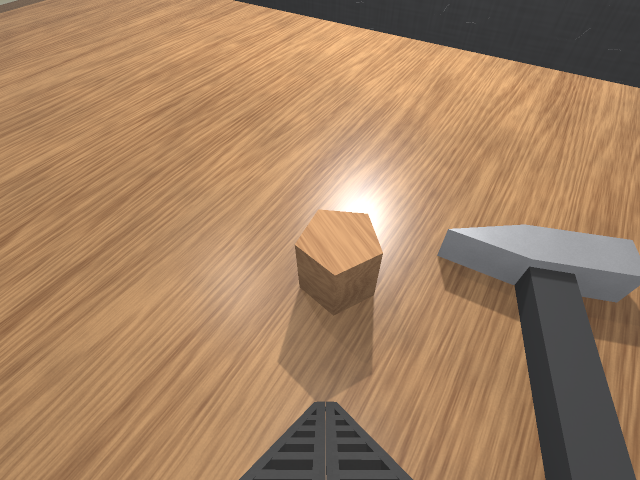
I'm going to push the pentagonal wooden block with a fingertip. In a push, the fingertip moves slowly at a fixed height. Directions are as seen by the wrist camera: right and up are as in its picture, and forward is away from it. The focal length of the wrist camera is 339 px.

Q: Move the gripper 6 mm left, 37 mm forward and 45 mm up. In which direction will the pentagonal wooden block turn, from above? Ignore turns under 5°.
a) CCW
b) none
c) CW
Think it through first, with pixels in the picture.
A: The push goes from (325, 406) to (312, 289).
In the picture, it goes mostly up.
The center of mass is at (338, 261). Projected to the push's height, it's at (337, 276).
The push's line passes left of the center of mass.
Pushing up, left of the center of mass, turns it clockwise.
Answer: c

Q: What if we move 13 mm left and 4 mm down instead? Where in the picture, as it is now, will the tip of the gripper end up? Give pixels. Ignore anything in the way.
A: (295, 415)
